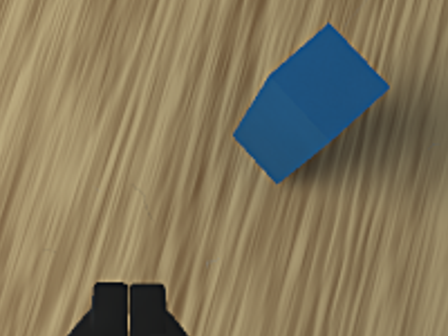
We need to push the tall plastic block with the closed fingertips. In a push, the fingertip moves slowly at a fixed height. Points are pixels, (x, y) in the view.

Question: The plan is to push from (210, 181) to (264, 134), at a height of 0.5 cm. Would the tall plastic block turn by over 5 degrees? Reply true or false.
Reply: true
